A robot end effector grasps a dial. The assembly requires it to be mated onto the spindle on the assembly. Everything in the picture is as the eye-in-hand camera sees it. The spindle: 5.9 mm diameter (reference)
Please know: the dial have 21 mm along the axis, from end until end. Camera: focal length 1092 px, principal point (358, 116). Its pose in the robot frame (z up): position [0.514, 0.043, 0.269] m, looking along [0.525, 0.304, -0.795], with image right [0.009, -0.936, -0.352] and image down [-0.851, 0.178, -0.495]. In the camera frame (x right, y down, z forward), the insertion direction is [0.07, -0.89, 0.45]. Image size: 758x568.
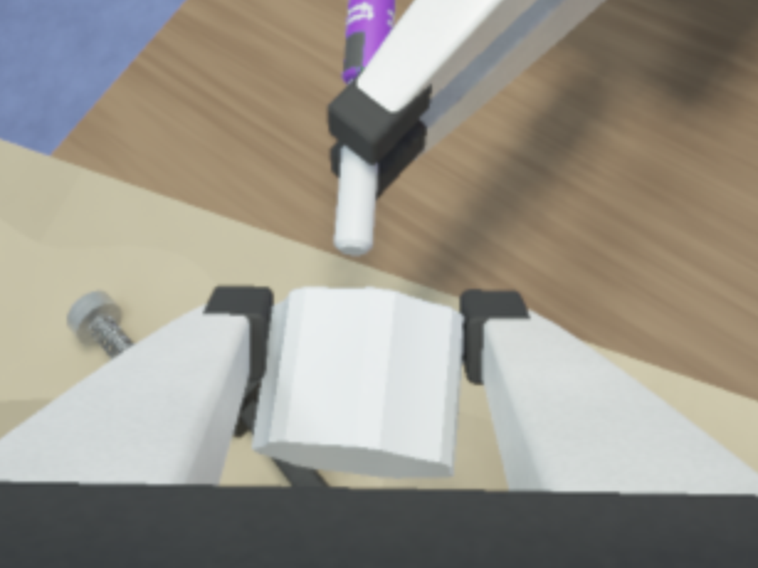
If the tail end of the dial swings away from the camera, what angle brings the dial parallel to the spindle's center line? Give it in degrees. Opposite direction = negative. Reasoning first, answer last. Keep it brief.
If it were straight, the dial would be seen about 74° from end-on
It's seen about 75° from end-on
Its tail end leans 75 - 74 = 1° farther from the camera, so its leading end points closer to the camera
Answer: -1
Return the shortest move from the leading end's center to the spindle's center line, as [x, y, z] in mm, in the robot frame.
[0.5, 4.3, -1.3]
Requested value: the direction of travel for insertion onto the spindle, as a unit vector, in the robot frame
[0.99, -0.09, 0.06]
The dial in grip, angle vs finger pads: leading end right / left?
Right
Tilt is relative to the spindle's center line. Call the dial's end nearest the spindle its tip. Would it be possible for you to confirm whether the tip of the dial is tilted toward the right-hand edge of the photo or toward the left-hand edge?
It is tilted toward the right-hand edge.
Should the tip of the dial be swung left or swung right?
It should be swung left.
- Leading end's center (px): (370, 315)
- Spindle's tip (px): (352, 250)
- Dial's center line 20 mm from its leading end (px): (355, 453)
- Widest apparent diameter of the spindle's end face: 27 px
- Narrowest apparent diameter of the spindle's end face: 9 px
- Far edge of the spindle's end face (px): (352, 255)
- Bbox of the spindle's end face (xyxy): [339, 246, 366, 255]
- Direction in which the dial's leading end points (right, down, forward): [0.12, -0.90, 0.42]
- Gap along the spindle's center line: 10.9 mm
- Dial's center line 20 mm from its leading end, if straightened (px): (361, 453)
